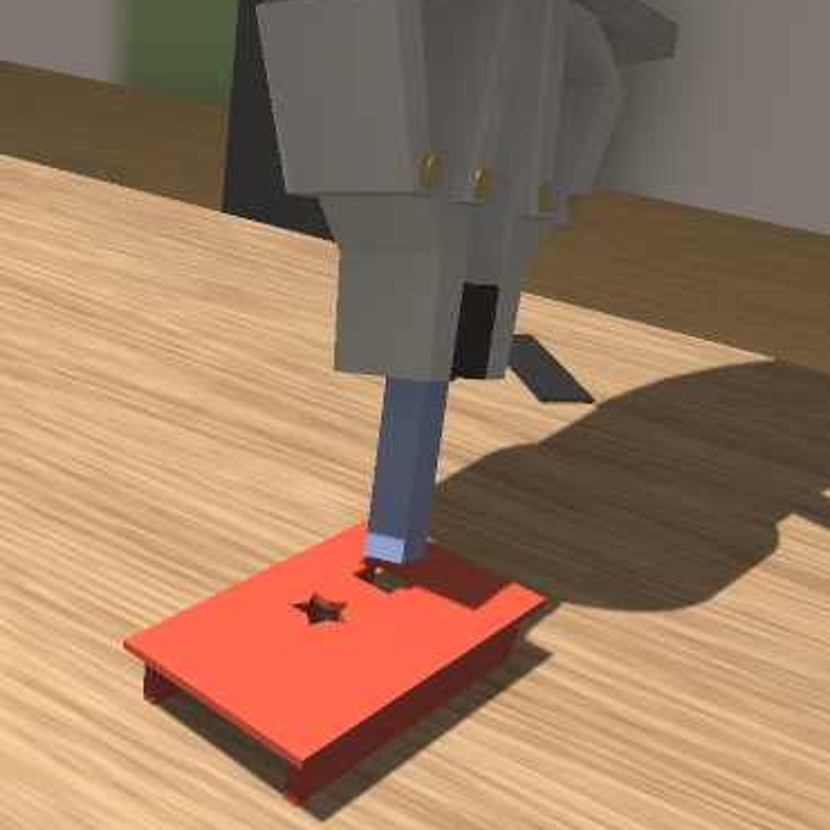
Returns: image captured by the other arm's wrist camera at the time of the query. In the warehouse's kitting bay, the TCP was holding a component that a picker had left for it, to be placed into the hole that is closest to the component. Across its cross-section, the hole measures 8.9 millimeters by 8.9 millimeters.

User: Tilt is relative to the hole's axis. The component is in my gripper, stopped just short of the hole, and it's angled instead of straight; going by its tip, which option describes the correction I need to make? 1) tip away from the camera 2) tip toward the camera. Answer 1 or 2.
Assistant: 1
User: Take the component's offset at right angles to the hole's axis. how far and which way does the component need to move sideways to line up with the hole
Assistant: 1 mm left
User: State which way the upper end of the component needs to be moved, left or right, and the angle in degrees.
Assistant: Right, 4 degrees
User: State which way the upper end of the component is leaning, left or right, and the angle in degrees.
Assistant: Left, 4 degrees
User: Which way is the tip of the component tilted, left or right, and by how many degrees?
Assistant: Right, 4 degrees
